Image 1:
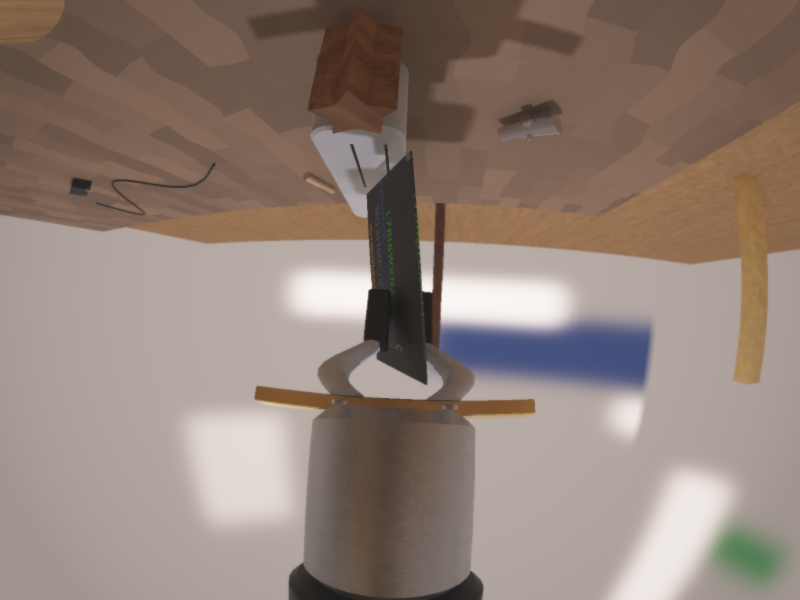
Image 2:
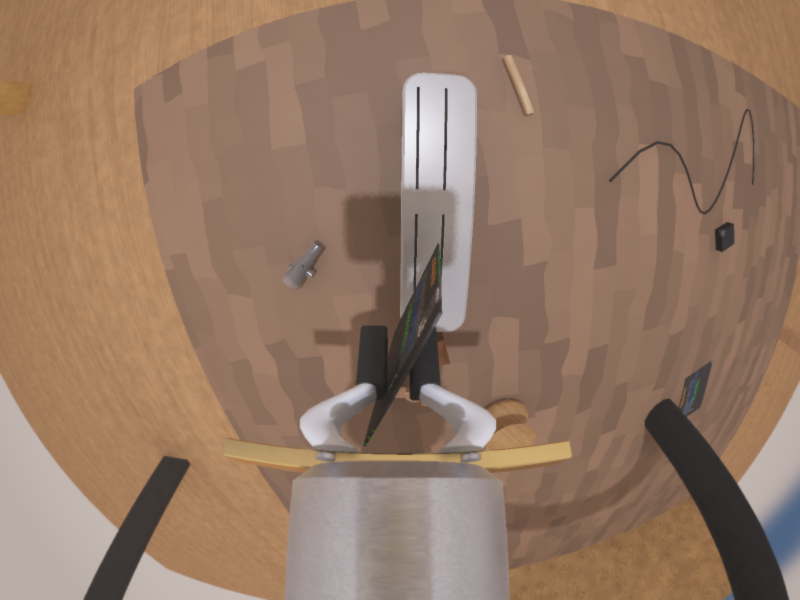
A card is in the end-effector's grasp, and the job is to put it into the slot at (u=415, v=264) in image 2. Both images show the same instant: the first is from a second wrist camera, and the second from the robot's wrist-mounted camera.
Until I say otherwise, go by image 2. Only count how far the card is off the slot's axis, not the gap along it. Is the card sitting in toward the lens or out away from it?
out

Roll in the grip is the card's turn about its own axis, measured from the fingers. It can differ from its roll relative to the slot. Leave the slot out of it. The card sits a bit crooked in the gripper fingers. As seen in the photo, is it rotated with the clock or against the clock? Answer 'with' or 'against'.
with

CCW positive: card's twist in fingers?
-23.1°

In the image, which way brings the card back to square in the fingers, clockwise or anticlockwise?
anticlockwise

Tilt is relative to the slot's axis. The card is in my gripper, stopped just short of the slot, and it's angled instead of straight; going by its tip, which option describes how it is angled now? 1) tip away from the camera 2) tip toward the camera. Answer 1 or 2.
1

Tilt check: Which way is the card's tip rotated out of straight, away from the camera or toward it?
The tip is rotated 1.7° away from the camera.

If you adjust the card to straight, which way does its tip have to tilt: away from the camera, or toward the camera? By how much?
Toward the camera, 1.7 degrees

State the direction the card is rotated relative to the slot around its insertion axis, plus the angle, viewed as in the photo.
clockwise, 23.1°

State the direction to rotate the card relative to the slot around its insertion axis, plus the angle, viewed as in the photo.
counterclockwise, 23.1°

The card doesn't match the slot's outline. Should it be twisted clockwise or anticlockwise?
anticlockwise

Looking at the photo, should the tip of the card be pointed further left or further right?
It should be pointed further left.

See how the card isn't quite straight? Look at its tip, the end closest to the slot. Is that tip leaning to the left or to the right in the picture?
Right
